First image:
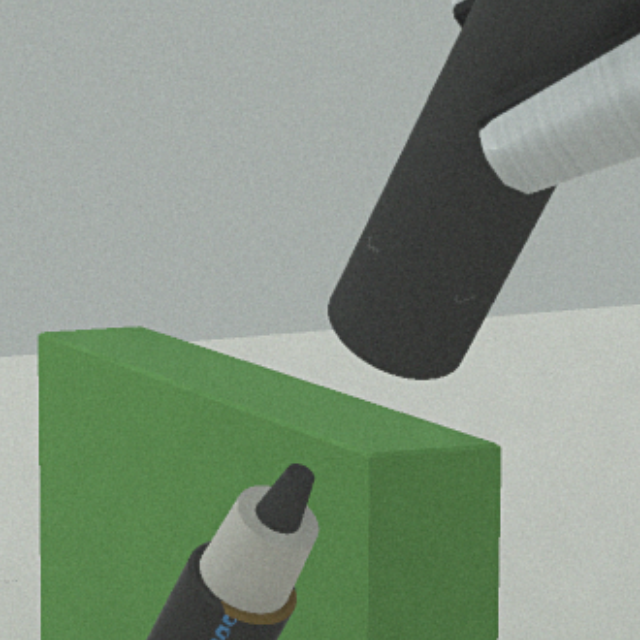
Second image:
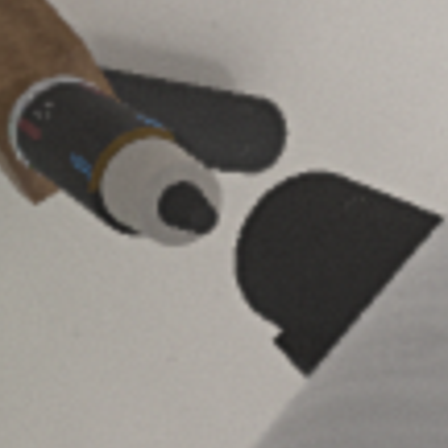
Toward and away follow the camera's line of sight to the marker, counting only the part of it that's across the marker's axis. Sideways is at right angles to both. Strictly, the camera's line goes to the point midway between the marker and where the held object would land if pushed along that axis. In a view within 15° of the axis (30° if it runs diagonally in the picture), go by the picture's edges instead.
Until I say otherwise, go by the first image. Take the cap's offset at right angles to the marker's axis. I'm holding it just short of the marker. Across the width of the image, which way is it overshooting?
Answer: To the right.

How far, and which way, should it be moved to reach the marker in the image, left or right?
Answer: 1.7 mm left

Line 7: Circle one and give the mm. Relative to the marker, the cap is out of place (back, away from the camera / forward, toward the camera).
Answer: Forward, toward the camera, 4.0 mm

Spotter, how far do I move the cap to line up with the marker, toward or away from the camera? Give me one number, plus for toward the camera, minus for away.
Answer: -4.0 mm

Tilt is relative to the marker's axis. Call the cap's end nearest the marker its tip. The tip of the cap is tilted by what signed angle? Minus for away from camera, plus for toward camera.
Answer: -2.3°
